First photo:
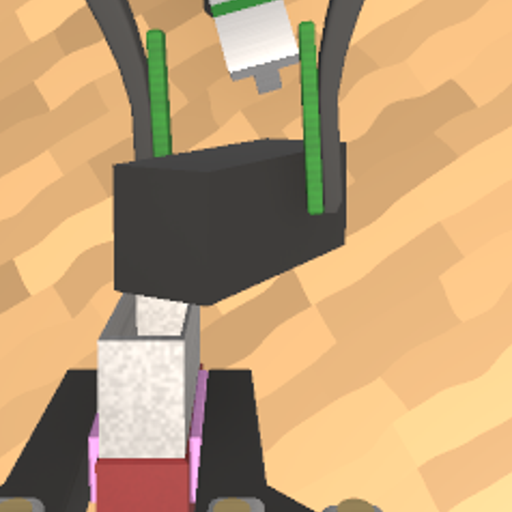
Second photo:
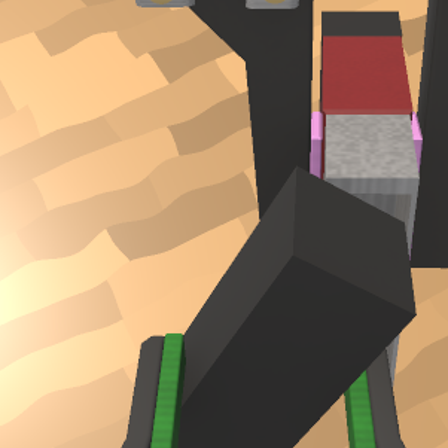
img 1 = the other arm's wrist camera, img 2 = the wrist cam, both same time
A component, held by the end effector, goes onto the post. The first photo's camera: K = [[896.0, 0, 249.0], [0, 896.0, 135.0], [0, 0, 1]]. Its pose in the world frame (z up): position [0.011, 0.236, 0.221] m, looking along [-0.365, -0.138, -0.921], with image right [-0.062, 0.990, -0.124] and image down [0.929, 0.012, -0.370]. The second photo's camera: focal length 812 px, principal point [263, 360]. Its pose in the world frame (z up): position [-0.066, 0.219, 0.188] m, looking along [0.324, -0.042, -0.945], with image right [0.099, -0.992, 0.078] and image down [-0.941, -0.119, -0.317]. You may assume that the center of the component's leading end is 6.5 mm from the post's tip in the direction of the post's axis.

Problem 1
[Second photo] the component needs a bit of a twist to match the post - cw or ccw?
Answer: ccw
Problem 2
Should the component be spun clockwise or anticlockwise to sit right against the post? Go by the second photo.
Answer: anticlockwise
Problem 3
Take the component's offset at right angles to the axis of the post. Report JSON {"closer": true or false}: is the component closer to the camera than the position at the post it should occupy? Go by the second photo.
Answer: {"closer": true}
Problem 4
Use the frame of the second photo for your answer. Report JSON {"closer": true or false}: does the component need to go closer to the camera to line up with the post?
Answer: {"closer": false}
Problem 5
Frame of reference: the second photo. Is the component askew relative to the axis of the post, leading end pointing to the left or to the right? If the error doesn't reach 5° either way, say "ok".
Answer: ok
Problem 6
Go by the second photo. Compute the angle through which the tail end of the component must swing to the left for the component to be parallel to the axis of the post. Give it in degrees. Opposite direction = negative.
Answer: 0
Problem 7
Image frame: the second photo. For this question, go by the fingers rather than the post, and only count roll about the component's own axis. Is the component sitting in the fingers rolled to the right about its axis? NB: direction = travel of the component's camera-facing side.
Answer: yes
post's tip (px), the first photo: [155, 301]
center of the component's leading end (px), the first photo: [242, 266]
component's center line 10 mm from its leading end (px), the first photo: [242, 204]
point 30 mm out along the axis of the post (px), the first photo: [153, 119]
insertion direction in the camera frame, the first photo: [0.00, 1.00, 0.09]
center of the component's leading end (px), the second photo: [265, 309]
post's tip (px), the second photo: [363, 296]
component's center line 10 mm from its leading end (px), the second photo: [261, 358]
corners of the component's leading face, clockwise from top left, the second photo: [296, 164], [404, 221], [242, 418], [151, 381]
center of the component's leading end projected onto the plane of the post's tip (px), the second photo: [267, 280]
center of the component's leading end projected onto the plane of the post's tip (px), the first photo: [242, 306]
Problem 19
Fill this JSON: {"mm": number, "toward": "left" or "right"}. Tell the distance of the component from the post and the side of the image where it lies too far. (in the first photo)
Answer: {"mm": 14.0, "toward": "right"}
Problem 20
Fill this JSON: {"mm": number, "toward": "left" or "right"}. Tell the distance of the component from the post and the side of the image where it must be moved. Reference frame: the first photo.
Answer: {"mm": 14.0, "toward": "left"}
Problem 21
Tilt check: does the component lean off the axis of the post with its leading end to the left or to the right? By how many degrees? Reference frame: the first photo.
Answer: 0°
